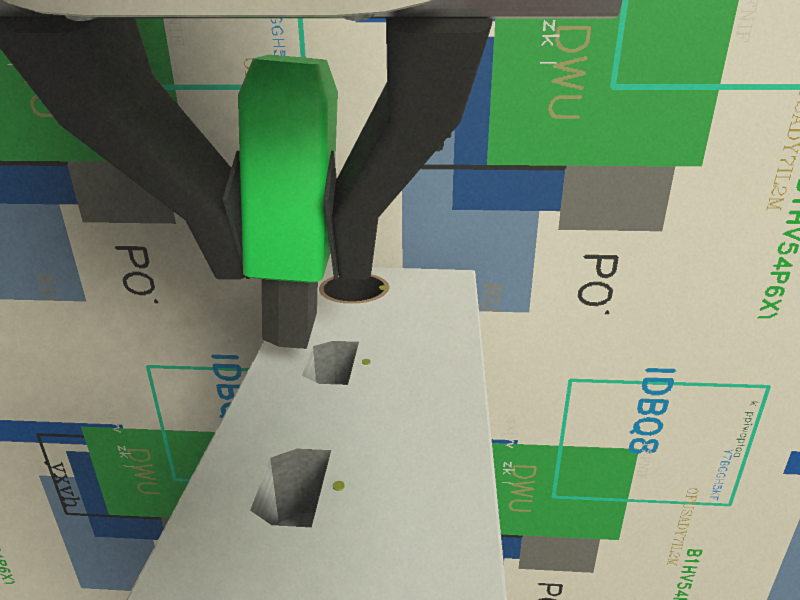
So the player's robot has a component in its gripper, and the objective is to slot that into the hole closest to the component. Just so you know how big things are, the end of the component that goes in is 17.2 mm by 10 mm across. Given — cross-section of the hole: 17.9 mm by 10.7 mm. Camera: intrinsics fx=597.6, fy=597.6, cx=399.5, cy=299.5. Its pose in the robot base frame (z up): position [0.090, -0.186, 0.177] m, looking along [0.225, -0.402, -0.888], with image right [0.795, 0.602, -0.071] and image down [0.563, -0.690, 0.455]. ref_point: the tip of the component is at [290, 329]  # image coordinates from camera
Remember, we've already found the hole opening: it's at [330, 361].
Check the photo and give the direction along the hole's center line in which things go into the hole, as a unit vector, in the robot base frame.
[0.60, -0.80, 0.00]
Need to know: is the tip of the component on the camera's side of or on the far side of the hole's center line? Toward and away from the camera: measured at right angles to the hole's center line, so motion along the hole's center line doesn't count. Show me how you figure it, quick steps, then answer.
Tip at [290, 329], hole at [330, 361]
Gap along the axis ≈ 7.4 mm
Pushed straight in, it lands at [292, 356]
Its miss has a component of 7.7 px away from the camera
Scale that way ≈ 2.35 px/mm
Offset = 7.7 / 2.35 = 3.3 mm
So: Far side
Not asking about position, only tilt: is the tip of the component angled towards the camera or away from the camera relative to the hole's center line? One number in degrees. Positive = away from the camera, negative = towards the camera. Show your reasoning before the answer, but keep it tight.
If it were straight, the component would be seen about 61° from end-on
It's seen about 62° from end-on
Its tail end leans 62 - 61 = 1° away from the camera, so its tip points towards the camera
So: -1
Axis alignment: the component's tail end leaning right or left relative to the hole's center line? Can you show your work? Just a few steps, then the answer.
Tip at [290, 329]
50 mm back along its center line: [291, 96]
If it were straight, that would be at [267, 96]
The difference has a component of 24.0 px right
At about 5.4 px/mm, that's 24.0 / 5.4 = 4.4 mm
Its tail end leans asin(4.4 / 50) = 5° that way, so its tip points left
So: Right
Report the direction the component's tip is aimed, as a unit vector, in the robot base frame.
[0.54, -0.84, 0.05]
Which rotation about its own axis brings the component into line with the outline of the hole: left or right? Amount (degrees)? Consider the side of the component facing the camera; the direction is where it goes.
Left, 4°
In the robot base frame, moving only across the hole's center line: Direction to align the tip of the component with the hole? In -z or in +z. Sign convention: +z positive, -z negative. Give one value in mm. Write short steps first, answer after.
Move right ≈ 8.5 mm, along [0.77, 0.59, -0.24]
Move away from the camera ≈ -3.3 mm, along [-0.19, -0.15, -0.97]
z: 8.5 × -0.24 + -3.3 × -0.97 = 1.2 mm
So: 1.2
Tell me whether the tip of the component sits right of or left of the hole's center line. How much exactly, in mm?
Left, 8.5 mm
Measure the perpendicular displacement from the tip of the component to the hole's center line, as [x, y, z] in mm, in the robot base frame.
[7.2, 5.5, 1.1]
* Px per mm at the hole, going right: 4.4
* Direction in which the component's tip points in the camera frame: [-0.08, 0.90, 0.42]
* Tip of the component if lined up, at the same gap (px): [328, 333]
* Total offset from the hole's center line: 9.1 mm
